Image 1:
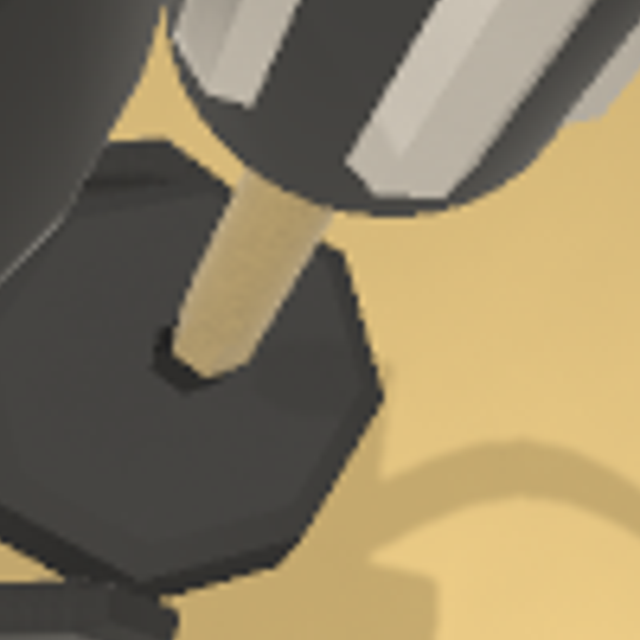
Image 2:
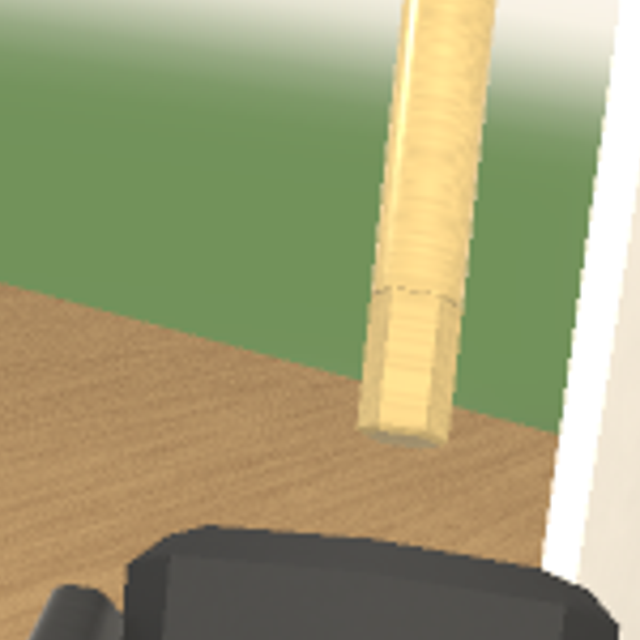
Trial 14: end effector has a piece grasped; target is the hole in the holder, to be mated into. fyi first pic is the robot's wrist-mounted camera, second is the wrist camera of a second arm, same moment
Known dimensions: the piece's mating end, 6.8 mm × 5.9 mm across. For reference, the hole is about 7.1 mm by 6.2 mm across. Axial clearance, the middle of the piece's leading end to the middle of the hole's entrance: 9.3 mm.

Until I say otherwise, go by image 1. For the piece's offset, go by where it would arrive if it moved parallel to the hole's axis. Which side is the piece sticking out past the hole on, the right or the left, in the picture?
right

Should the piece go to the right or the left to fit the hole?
It should go to the left.

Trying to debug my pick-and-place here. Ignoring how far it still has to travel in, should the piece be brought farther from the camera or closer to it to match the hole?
Farther

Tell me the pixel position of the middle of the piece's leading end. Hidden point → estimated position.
(212, 339)

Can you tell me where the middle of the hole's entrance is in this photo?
(191, 354)

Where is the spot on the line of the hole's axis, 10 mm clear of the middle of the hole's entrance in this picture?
(207, 321)

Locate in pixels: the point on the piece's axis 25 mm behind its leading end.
(261, 245)

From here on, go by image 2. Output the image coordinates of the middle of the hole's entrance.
(371, 563)

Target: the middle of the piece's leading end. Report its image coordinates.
(401, 440)

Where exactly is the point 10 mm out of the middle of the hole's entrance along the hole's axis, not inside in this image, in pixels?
(385, 426)

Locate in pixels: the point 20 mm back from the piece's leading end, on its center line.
(431, 165)

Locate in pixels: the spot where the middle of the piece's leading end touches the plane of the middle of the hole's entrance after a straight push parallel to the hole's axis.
(388, 566)

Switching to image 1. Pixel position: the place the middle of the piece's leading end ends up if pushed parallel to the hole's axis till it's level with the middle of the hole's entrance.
(196, 369)

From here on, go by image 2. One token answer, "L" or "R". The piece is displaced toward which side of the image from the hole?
R

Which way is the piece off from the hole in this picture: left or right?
right
